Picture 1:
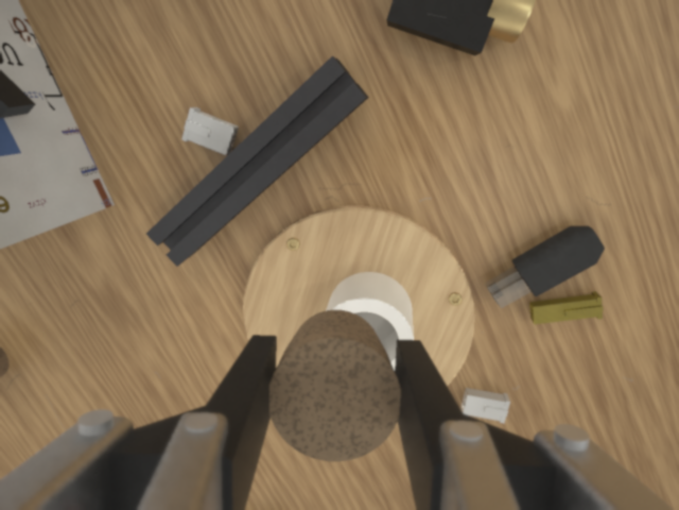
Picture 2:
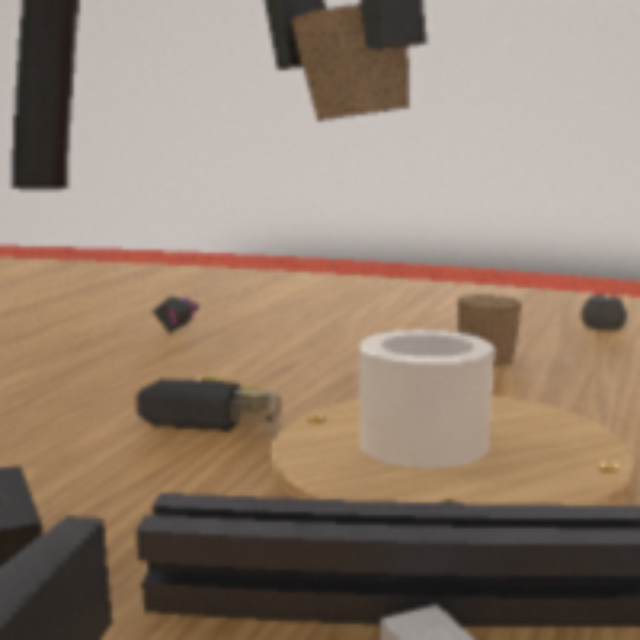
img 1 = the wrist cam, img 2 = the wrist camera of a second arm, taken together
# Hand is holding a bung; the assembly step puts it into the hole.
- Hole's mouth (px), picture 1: (365, 342)
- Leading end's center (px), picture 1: (336, 352)
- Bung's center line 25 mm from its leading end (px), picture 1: (334, 397)
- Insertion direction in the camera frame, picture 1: [0.12, -0.31, 0.94]
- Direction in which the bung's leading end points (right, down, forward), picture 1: [0.01, -0.19, 0.98]
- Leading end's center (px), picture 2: (363, 114)
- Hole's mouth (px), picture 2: (427, 345)
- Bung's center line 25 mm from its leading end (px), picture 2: (349, 18)
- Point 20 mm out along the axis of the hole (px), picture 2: (429, 278)
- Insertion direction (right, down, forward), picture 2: [-0.03, 0.96, 0.28]
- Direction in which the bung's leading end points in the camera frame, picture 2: [0.14, 0.95, 0.29]
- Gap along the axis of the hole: 66 mm
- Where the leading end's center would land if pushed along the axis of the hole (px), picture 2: (359, 367)
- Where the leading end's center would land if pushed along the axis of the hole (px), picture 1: (357, 268)
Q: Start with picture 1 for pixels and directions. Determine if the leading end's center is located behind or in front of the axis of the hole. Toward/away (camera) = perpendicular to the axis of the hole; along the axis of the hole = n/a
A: In front
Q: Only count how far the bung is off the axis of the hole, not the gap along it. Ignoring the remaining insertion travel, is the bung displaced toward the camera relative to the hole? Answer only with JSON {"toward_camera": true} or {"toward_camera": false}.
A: {"toward_camera": true}
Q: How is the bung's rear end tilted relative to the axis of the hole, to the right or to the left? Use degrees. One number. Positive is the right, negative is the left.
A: 5.3
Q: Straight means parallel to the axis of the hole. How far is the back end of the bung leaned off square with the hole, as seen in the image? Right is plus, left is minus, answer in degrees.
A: 5.3°
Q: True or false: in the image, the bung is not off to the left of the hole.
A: False
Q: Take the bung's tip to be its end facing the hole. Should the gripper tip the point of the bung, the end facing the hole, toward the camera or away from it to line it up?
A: Toward the camera
